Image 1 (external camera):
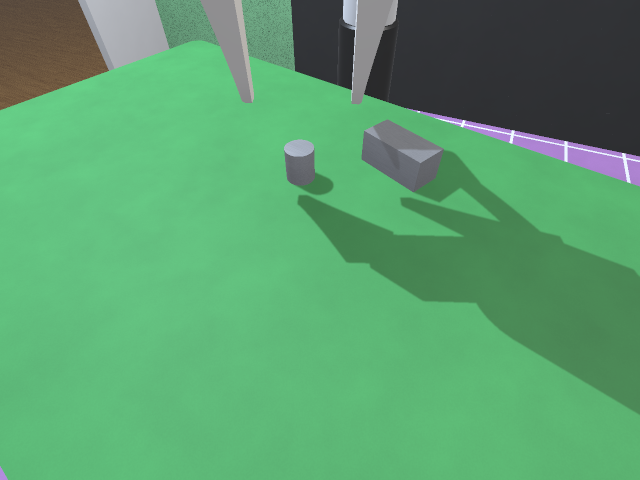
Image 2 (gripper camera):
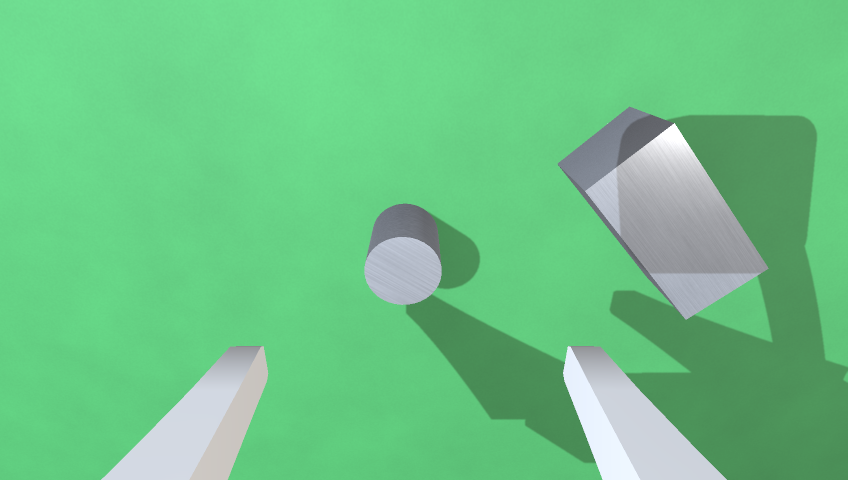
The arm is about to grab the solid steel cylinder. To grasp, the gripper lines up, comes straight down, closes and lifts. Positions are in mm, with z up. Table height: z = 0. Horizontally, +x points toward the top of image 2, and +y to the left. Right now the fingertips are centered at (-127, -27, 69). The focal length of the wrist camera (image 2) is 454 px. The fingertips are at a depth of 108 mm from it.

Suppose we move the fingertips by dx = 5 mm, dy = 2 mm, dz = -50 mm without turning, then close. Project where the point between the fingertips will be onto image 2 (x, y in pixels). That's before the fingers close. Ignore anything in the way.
(410, 249)

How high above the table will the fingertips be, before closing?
19 mm

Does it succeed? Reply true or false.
true
